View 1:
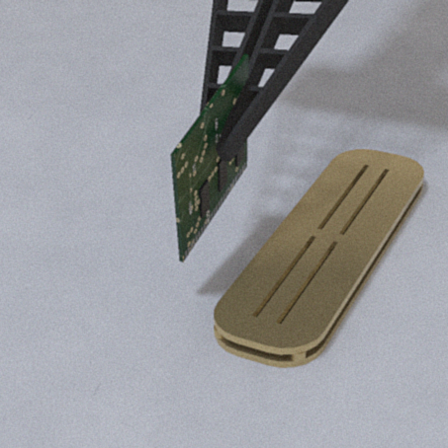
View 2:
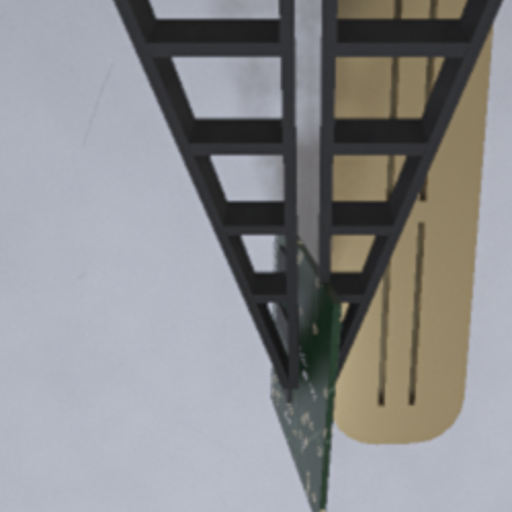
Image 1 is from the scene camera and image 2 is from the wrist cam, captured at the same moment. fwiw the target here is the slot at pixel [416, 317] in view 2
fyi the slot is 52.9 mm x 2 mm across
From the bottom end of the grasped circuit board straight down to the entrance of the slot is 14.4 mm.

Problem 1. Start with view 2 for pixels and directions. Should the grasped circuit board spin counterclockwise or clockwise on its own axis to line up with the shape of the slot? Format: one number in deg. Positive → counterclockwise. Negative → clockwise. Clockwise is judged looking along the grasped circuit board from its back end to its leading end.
0
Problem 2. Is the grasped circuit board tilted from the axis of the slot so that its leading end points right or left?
Left
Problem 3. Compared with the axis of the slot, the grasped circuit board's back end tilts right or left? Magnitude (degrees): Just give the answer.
8° right
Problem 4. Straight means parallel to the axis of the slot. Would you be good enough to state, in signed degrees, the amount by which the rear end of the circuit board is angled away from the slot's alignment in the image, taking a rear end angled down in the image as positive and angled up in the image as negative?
+13°
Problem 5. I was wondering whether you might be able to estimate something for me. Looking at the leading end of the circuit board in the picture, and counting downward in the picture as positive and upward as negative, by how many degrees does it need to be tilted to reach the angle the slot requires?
+13°
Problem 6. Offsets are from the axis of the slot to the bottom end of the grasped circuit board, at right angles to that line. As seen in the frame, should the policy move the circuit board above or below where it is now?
Below
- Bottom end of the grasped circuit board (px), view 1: (214, 212)
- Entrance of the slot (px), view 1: (308, 280)
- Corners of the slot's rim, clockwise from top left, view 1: (333, 241), (338, 242), (281, 323), (275, 322)
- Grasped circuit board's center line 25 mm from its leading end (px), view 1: (213, 162)
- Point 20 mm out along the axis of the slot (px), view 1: (309, 233)
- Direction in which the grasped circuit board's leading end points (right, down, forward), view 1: [-0.01, 0.55, 0.83]
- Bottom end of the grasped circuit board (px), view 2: (275, 308)
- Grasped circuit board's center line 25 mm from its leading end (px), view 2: (297, 358)
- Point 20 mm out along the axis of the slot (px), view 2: (435, 336)
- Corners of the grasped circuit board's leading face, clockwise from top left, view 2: (274, 211), (281, 211), (275, 393), (269, 394)
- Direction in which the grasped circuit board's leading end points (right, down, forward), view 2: [-0.24, -0.48, 0.84]
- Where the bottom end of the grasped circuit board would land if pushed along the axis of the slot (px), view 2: (272, 296)
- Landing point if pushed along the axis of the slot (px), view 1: (216, 244)
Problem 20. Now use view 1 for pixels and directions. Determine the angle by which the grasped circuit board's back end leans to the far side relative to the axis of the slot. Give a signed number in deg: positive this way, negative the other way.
-15
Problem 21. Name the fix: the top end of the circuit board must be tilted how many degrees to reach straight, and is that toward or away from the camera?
15 degrees away from the camera
